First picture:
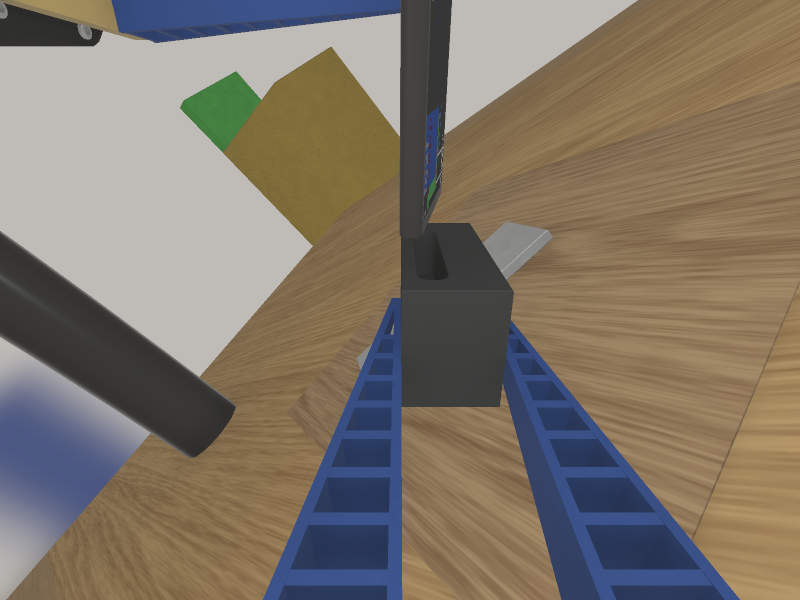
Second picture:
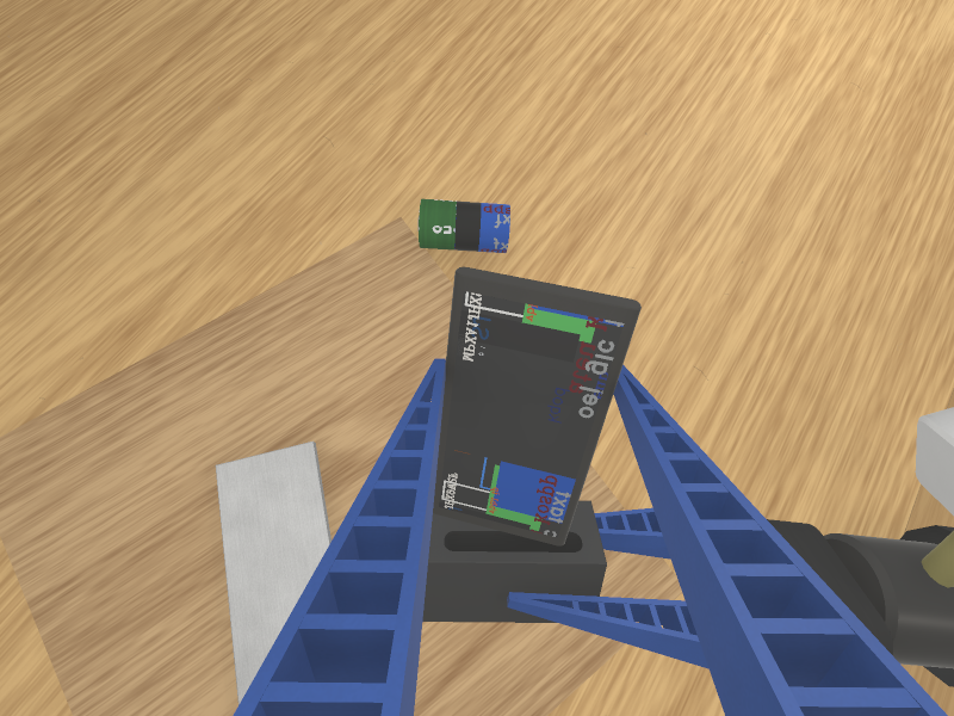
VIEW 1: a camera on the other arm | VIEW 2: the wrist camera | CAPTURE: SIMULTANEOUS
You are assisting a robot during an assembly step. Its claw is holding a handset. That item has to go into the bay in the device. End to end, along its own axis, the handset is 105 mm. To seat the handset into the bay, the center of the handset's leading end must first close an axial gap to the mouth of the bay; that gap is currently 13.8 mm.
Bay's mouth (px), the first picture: [427, 251]
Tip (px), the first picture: [422, 211]
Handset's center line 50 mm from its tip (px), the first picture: [428, 62]
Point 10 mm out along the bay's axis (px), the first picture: [428, 226]
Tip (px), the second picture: [497, 523]
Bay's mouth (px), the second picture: [513, 541]
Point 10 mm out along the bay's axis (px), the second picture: [514, 525]
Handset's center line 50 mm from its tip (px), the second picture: [516, 428]
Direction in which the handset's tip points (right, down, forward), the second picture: [-0.12, 0.85, 0.52]
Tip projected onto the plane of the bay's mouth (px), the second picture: [496, 544]
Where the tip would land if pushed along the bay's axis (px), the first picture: [422, 246]
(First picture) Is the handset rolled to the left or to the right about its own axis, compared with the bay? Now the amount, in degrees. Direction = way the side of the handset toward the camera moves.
Left, 12°
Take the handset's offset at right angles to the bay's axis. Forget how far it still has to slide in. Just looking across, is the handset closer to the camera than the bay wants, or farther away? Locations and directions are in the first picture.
farther away
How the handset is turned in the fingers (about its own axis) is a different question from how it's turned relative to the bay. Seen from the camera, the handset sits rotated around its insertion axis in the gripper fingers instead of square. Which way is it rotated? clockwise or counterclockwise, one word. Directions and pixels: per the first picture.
clockwise
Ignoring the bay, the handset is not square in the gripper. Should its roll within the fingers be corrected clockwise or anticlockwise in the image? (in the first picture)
Anticlockwise
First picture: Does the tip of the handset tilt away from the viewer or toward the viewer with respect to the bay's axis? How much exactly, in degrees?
Away, 6°
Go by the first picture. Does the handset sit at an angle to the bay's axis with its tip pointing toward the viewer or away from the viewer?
Away
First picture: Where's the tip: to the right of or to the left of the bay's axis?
Left
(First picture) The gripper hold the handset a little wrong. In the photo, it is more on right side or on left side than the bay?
Left side
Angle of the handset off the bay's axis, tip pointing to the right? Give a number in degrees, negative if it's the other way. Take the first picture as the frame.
-1
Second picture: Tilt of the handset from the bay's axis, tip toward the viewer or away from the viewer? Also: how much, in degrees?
Toward, 1°
